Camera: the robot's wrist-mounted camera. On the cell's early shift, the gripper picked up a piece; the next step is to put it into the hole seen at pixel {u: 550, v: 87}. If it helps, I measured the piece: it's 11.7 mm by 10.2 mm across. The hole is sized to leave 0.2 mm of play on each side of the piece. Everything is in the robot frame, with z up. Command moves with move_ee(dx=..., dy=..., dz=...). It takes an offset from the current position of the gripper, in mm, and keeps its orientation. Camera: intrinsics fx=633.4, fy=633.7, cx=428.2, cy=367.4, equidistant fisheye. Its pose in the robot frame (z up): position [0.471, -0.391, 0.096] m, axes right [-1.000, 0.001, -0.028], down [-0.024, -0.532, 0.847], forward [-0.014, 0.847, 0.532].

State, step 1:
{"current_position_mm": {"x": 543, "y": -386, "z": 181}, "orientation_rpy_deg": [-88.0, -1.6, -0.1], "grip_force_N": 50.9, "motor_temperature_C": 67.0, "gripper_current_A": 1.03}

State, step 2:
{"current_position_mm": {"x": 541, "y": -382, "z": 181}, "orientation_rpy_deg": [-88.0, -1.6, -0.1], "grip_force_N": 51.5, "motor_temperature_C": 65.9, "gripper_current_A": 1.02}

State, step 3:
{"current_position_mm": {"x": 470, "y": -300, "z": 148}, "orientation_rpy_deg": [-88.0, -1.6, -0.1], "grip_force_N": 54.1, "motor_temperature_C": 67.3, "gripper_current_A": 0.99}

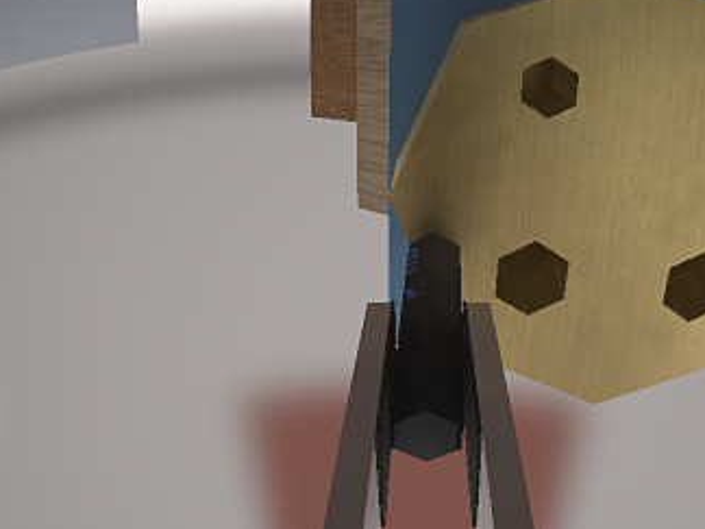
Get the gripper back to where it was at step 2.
move_ee(dx=71, dy=-82, dz=33)
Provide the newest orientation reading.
[-88.0, -1.6, -0.1]
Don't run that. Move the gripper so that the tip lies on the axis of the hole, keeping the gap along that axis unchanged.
move_ee(dx=-20, dy=0, dz=-35)
